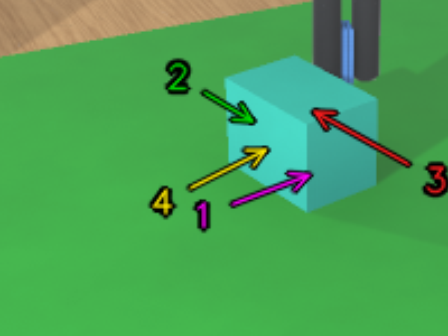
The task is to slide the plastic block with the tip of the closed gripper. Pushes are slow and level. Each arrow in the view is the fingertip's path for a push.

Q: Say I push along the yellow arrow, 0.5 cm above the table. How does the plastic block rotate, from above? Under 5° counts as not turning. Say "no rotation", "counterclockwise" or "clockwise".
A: clockwise
